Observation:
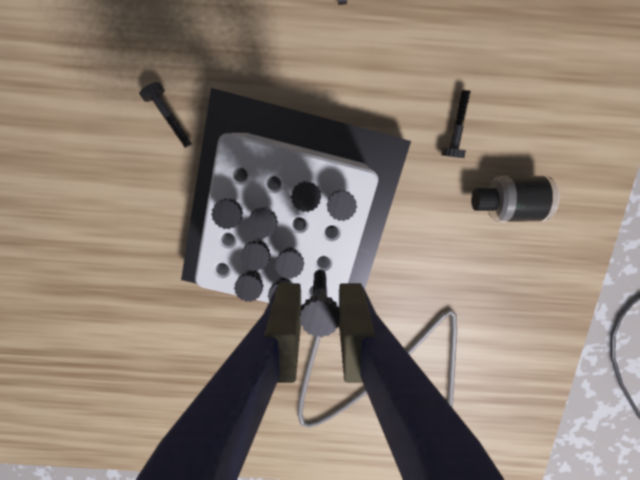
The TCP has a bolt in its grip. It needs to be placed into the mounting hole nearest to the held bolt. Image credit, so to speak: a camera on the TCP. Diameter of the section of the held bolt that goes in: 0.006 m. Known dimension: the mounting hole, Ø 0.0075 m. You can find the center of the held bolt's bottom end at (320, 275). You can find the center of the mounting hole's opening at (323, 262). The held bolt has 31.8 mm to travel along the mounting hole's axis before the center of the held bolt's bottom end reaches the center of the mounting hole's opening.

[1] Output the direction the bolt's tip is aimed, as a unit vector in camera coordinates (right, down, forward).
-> [0.00, -0.30, 0.95]
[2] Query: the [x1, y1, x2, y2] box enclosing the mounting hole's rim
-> [316, 256, 330, 269]
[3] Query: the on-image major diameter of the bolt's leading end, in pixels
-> 13 px
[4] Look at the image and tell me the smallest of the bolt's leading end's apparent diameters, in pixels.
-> 12 px
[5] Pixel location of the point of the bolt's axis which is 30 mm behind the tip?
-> (320, 306)
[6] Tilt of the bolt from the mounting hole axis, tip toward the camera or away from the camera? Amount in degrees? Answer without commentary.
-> Toward, 1°
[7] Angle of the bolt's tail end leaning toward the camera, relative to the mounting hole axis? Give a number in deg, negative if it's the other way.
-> -1
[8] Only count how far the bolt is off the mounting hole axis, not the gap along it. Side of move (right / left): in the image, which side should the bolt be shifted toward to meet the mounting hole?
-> Right
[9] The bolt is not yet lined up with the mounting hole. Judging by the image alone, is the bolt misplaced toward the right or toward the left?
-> Toward the left
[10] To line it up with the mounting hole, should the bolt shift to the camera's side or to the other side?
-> the other side
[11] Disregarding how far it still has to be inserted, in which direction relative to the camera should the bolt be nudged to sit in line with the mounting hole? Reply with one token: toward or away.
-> away
